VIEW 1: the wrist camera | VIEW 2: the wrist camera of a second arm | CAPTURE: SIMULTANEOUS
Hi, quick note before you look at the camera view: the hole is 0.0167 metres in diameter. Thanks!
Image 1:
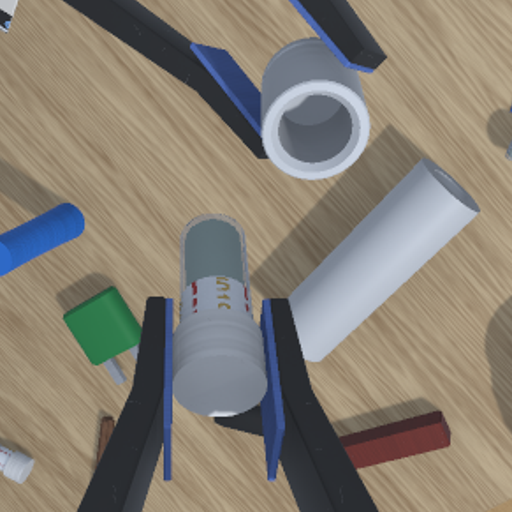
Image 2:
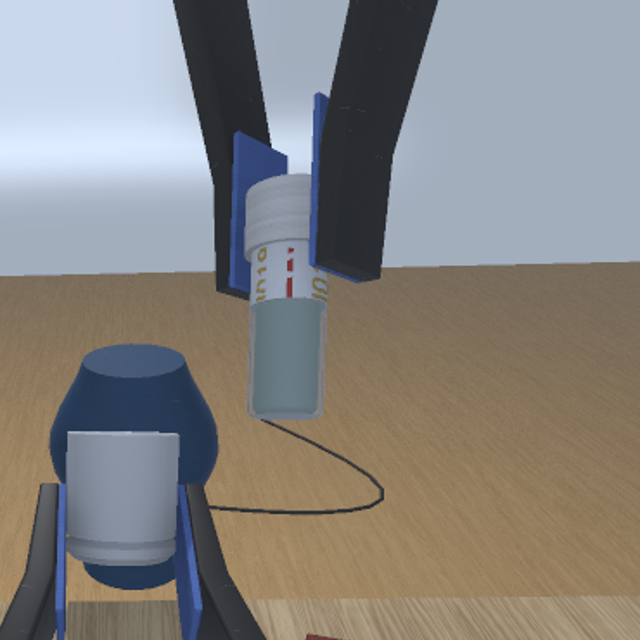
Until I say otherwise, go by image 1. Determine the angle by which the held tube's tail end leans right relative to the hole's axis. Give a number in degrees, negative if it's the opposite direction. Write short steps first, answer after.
Tip at (212, 237)
30 mm back along its center line: (216, 323)
If it were straight, that would be at (205, 316)
The difference has a component of 10.1 px right
At about 4.61 px/mm, that's 10.1 / 4.61 = 2.2 mm
Its tail end leans asin(2.2 / 30) = 4° that way, so its tip points left
Answer: 4
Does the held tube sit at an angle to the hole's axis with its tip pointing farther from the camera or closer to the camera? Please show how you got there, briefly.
Tip at (212, 237)
30 mm back along its center line: (216, 323)
If it were straight, that would be at (205, 316)
The difference has a component of 8.4 px farther from the camera
At about 3.53 px/mm, that's 8.4 / 3.53 = 2.4 mm
Its tail end leans asin(2.4 / 30) = 5° that way, so its tip points closer to the camera
Answer: Closer
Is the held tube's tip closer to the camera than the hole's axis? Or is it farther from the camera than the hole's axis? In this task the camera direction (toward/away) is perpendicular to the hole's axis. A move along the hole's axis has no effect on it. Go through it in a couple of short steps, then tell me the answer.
Image 1: tip at (212, 237), hole at (315, 133)
Image 2: tip at (284, 416), hole at (123, 432)
Let g be the gap along the axis, d the offset away from image 1's camera, and s the offset to the right in image 1
s ≈ -24.2 mm
In image 1 it looks 20.3 mm out along the axis: 0.45 g + 0.88 d + 0.14 s = 20.3
In image 2 it looks 4.1 mm out along the axis: 1.0 g + 0.01 d + 0.01 s = 4.1
Solving: g = 4.1 mm, d = 24.8 mm
Answer: Farther
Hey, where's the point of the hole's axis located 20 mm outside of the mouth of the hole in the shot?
(321, 178)
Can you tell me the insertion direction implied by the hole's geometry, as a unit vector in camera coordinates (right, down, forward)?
[0.07, -0.65, 0.75]
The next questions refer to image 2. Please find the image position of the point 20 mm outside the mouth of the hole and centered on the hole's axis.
(125, 338)
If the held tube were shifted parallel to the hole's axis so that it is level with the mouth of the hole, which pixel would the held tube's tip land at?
(283, 435)
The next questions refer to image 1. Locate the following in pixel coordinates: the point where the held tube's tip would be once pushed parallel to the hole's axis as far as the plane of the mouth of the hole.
(213, 227)
